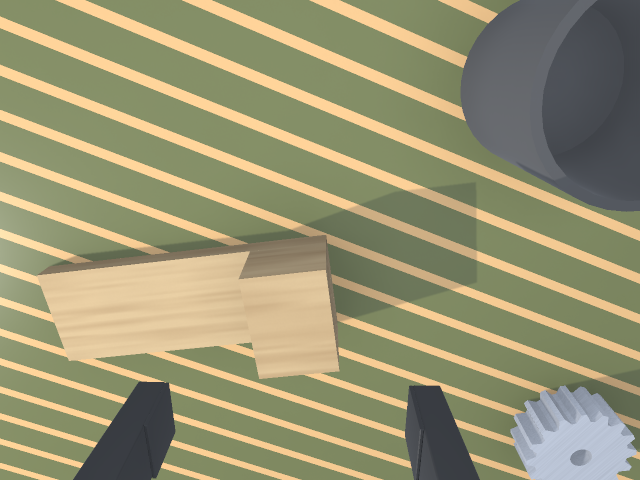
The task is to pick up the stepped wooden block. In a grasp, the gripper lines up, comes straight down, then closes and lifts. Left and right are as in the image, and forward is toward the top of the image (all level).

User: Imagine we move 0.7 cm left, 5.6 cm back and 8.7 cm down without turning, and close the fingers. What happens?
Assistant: The fingers miss it, and close on air.

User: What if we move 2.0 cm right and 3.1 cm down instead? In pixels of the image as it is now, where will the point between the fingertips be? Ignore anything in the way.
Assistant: [355, 346]
